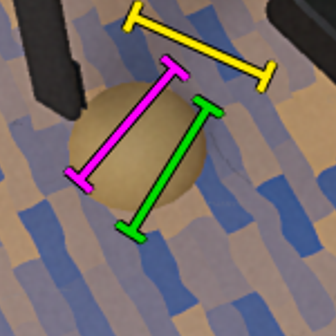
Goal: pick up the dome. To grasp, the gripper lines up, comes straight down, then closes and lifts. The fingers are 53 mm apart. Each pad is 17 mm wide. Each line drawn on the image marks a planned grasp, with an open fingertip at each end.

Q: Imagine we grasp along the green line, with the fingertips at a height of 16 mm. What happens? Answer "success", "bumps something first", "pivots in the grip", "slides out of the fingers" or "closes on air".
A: slides out of the fingers
